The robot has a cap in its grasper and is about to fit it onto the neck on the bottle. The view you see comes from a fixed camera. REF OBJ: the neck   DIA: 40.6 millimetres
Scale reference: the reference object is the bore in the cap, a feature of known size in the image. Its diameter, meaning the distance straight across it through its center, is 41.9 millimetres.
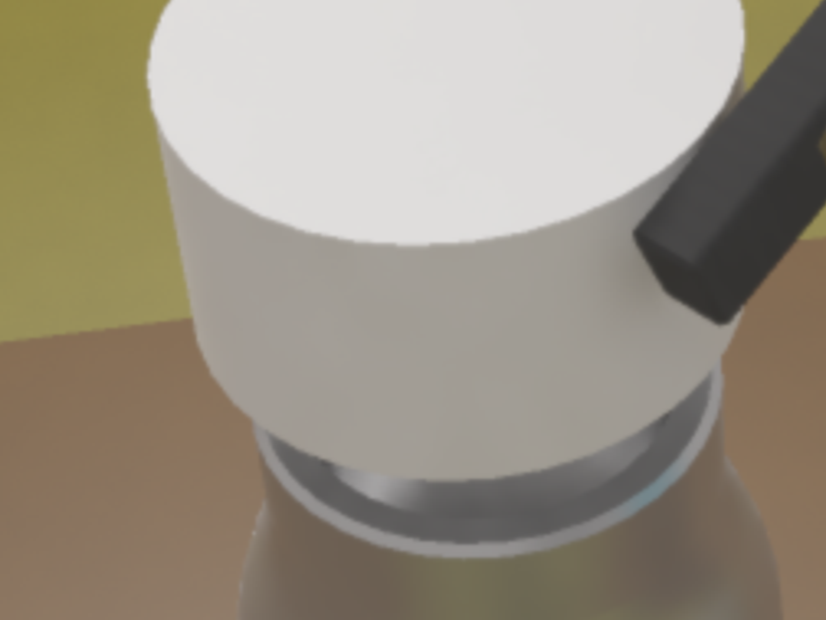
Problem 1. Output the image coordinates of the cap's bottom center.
[468, 280]

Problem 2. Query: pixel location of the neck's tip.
[484, 375]

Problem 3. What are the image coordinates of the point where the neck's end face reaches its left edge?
[259, 398]

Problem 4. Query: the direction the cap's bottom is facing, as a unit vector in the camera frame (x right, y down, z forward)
[0.11, 0.69, 0.72]

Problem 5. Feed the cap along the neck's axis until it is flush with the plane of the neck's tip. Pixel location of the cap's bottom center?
[478, 376]

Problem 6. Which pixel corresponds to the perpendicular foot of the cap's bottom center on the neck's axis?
[474, 279]
